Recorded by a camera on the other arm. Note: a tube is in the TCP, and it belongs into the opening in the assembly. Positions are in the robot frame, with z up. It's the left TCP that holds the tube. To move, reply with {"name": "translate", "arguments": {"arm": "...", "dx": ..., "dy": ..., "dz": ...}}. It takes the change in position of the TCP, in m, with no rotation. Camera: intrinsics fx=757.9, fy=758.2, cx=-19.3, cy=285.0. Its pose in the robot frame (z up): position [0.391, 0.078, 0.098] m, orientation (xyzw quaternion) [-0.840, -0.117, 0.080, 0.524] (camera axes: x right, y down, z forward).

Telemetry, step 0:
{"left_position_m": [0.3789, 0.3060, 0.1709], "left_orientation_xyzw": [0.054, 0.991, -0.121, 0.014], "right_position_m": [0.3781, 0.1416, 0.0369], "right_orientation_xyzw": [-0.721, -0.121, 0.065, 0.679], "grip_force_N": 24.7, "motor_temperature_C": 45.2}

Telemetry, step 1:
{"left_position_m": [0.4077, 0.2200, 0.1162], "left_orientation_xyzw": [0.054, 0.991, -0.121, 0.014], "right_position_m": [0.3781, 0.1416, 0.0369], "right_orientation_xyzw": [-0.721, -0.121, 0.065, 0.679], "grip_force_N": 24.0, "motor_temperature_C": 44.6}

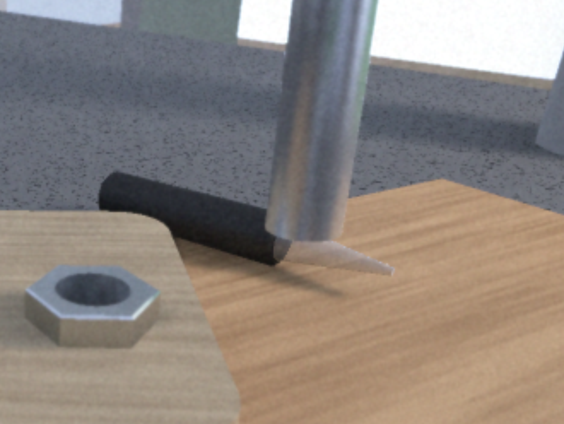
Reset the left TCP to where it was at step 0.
{"name": "translate", "arguments": {"arm": "left", "dx": -0.0288, "dy": 0.0860, "dz": 0.0547}}
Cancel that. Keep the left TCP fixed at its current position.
{"name": "translate", "arguments": {"arm": "left", "dx": 0.0000, "dy": 0.0000, "dz": 0.0000}}
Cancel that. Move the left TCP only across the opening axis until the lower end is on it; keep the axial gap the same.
{"name": "translate", "arguments": {"arm": "left", "dx": -0.0359, "dy": -0.0127, "dz": 0.0000}}
